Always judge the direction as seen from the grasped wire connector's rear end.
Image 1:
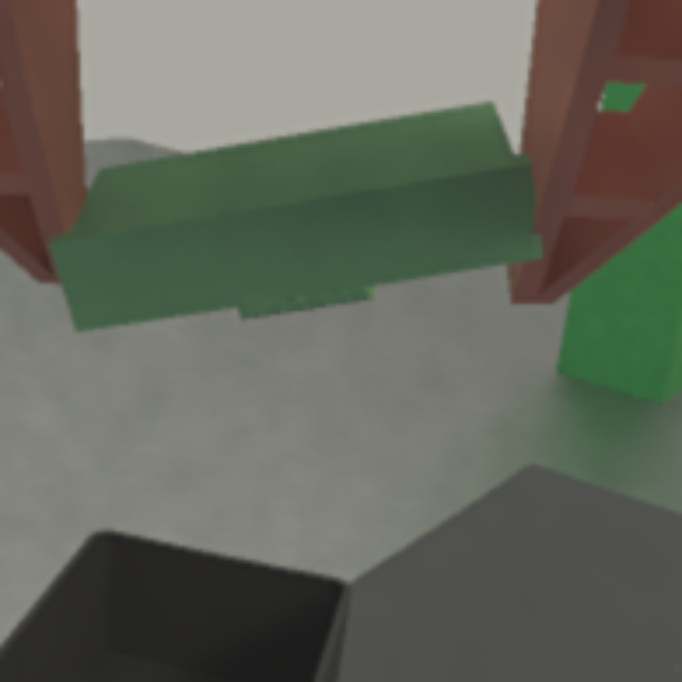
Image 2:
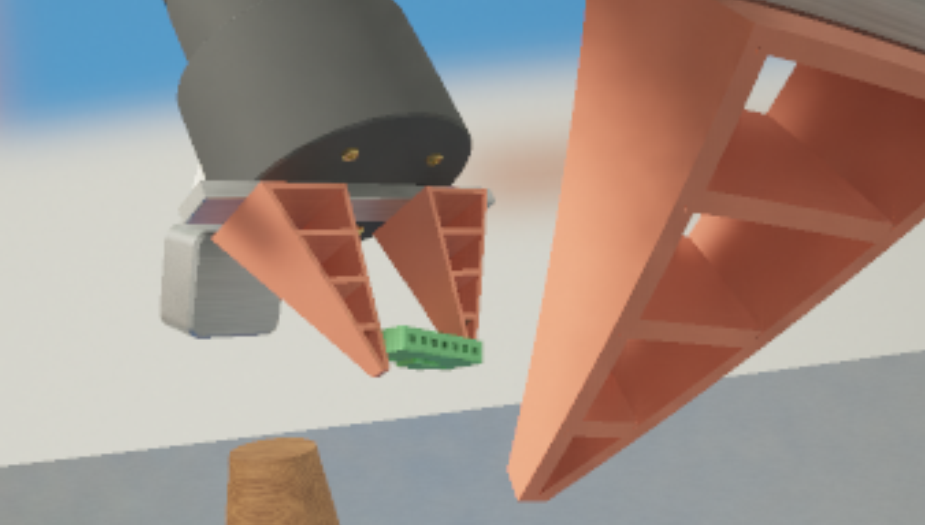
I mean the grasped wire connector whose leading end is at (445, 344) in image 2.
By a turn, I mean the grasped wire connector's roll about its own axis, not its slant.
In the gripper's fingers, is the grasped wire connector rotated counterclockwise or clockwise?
counterclockwise

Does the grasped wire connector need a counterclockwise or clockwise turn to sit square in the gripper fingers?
clockwise
